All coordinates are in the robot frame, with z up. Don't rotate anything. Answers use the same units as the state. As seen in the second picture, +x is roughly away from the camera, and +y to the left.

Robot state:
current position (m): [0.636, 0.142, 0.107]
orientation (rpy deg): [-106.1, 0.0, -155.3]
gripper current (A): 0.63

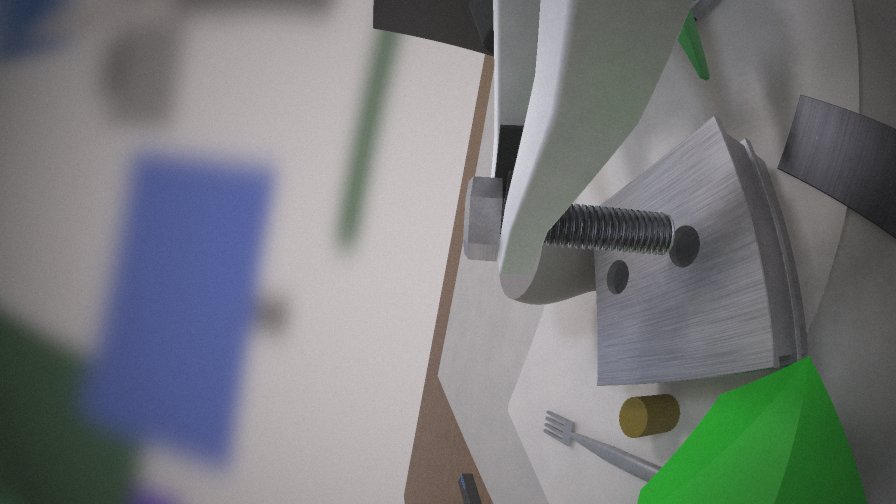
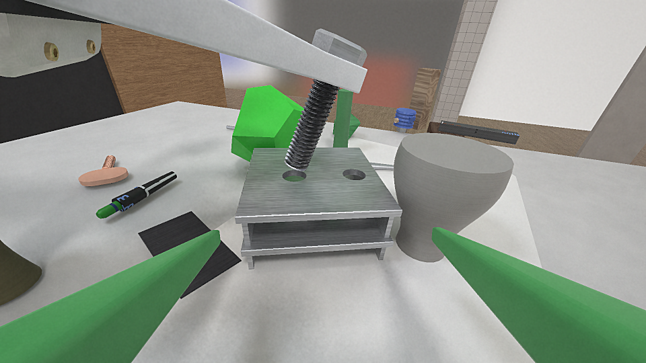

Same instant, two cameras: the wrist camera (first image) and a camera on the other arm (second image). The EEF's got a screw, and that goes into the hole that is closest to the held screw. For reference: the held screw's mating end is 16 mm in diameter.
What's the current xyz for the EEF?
[0.636, 0.142, 0.107]

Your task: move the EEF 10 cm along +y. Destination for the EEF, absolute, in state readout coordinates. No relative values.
[0.636, 0.242, 0.107]
